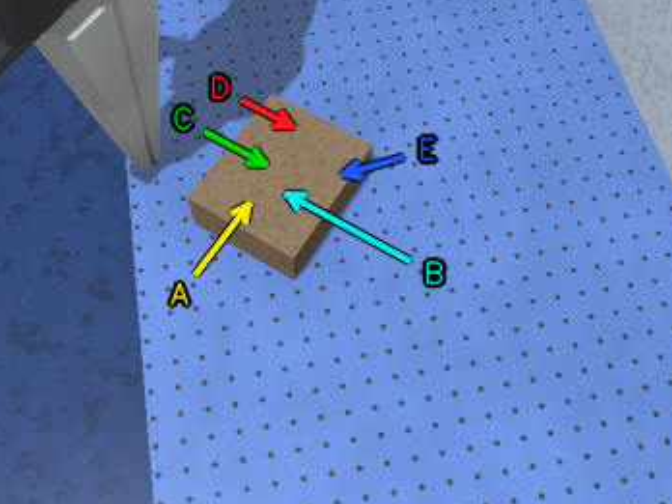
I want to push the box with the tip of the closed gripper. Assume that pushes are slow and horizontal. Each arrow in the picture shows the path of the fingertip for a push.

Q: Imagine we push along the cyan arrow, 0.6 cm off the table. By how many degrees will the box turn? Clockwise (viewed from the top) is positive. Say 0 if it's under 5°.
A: 0
